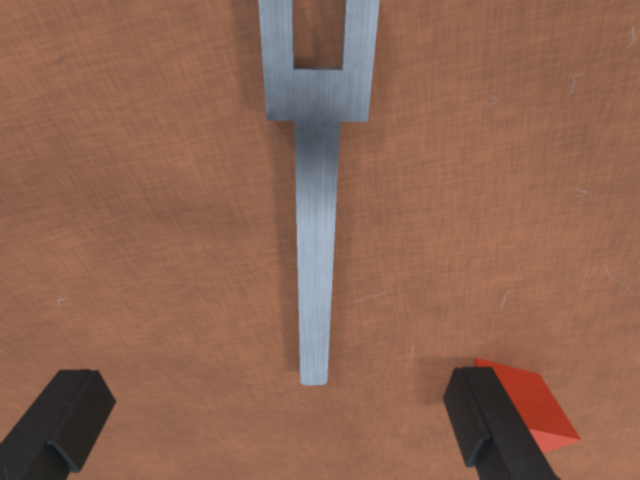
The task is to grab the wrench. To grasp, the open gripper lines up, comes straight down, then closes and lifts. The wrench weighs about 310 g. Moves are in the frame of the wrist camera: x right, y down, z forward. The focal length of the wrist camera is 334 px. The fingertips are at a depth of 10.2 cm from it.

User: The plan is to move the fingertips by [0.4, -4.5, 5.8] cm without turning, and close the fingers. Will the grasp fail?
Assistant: No

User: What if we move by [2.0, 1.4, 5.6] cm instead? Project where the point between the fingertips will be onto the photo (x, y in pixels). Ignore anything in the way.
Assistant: [335, 363]

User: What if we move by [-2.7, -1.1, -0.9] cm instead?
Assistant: [176, 358]

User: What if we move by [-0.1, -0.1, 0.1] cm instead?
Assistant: [277, 380]

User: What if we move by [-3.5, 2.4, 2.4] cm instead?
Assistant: [193, 421]
